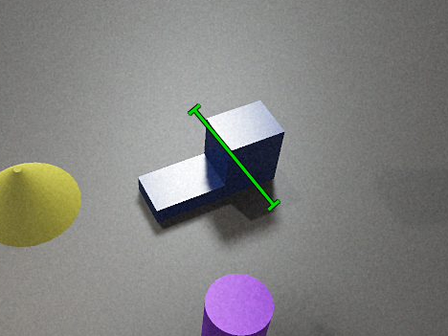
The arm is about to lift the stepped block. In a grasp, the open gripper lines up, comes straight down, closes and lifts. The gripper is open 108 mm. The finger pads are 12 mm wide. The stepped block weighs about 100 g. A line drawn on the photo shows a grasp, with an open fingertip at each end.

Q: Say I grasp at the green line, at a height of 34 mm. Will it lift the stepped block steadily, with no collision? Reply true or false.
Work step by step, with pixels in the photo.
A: Open fingertips: (194, 109) and (273, 205)
Way in: clear.
The fingers overlap it by 20 mm from their tips.
Width at the pads: 35 mm
Once gripped, the pads press on it head-on.
Weight: about 100 g
Center of mass: (226, 159), 1 mm horizontally from the middle of where it's gripped
The pads can hold that.
Answer: true
